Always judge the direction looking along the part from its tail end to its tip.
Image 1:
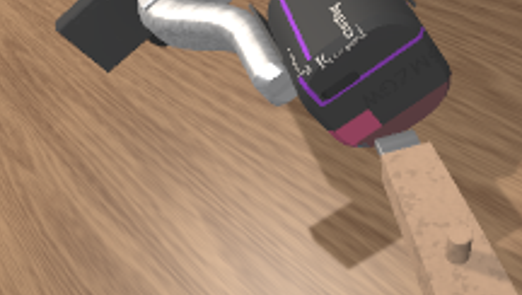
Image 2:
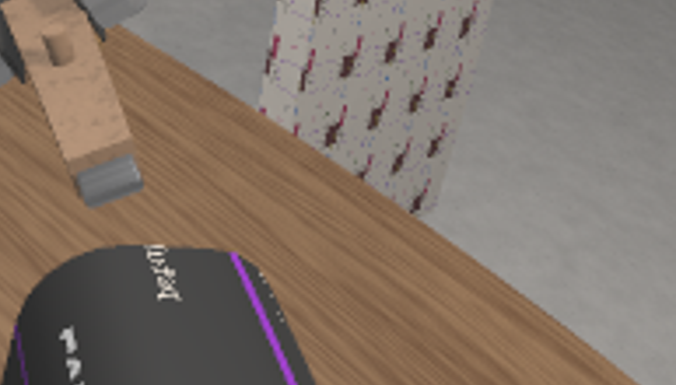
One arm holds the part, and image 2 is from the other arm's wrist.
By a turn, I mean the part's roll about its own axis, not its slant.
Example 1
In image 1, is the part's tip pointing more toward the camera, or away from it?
Away
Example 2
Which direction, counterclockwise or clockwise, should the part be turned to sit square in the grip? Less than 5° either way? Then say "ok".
Clockwise
